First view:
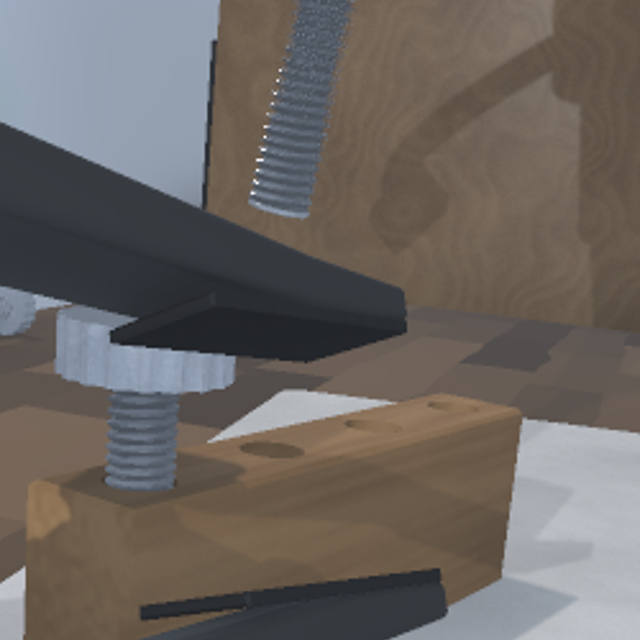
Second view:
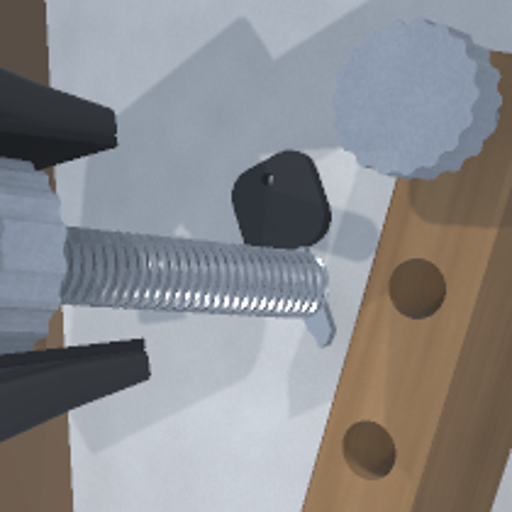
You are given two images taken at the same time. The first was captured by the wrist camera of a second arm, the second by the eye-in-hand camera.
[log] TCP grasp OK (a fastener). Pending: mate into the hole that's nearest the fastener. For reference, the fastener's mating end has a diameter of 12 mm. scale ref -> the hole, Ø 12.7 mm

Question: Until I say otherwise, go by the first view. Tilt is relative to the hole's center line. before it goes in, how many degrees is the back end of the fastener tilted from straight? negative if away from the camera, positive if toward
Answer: +6°
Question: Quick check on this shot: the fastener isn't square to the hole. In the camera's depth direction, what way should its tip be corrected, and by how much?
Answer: Toward the camera, 6°
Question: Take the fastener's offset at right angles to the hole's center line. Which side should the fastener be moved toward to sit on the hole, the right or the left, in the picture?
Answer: right
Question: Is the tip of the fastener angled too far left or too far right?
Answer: Too far left
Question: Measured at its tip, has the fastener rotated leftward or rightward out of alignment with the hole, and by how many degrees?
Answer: Leftward, 8°
